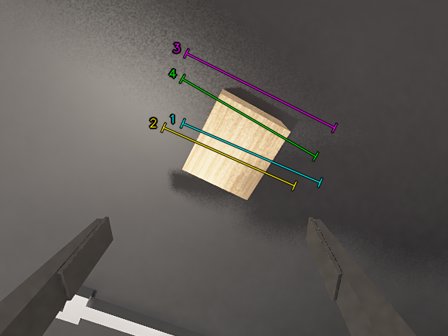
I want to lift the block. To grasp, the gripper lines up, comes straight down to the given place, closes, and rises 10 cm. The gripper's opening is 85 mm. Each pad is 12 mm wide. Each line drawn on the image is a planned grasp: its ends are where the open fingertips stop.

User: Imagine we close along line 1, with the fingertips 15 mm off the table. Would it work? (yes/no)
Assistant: yes
